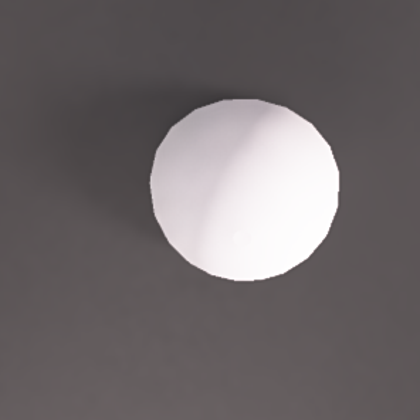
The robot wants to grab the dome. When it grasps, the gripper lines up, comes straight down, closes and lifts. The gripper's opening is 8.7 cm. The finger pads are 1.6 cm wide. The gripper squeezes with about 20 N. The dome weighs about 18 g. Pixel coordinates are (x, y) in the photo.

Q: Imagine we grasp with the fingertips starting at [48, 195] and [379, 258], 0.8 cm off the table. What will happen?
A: It's held firmly, and lifts cleanly.
